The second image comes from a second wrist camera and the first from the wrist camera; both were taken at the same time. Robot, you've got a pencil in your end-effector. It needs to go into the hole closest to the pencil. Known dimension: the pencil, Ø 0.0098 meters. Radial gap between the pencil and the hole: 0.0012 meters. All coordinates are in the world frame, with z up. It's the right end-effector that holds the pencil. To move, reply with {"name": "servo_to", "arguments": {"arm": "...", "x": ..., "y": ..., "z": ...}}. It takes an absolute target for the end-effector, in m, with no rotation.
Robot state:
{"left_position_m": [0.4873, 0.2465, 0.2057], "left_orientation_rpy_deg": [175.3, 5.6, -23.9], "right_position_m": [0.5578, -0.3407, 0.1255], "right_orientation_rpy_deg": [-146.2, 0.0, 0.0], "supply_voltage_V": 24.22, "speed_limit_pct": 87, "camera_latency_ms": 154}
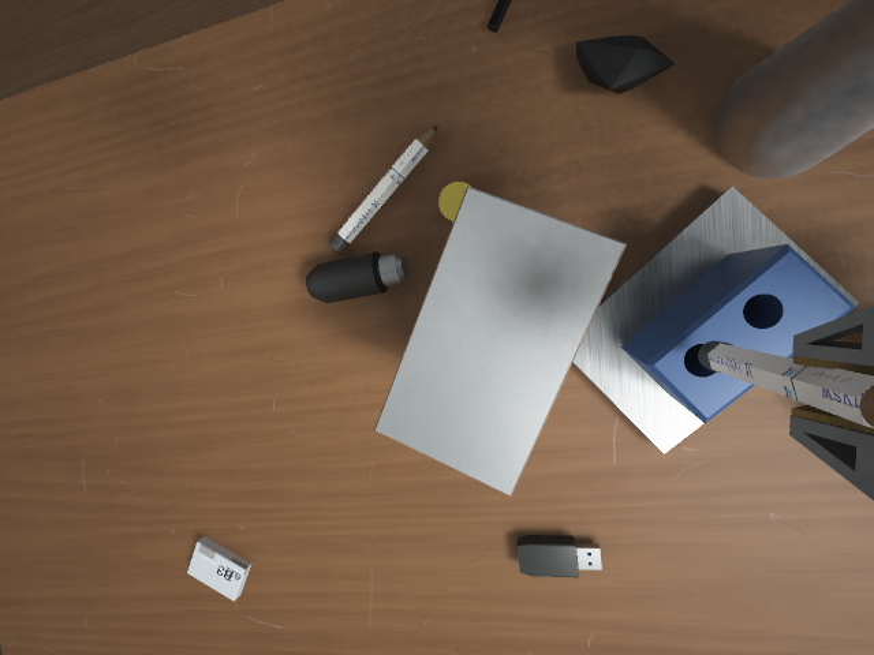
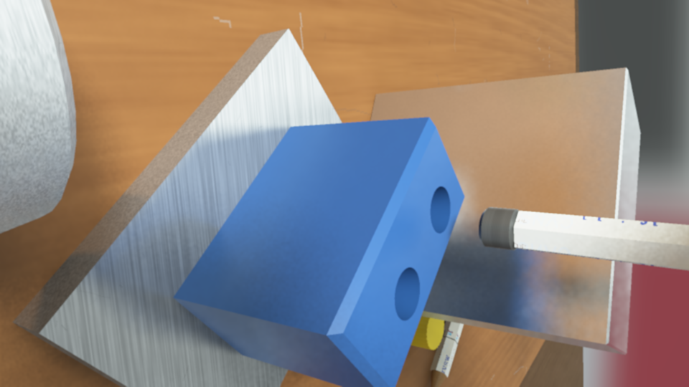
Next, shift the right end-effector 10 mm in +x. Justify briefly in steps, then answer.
Now at [0.5578, -0.3407, 0.1255]
Move by [0.0100, 0.0000, 0.0000]
x: 0.5578 + 0.0100 = 0.5678
y: -0.3407 + 0.0000 = -0.3407
z: 0.1255 + 0.0000 = 0.1255
Final answer: {"name": "servo_to", "arguments": {"arm": "right", "x": 0.5678, "y": -0.3407, "z": 0.1255}}
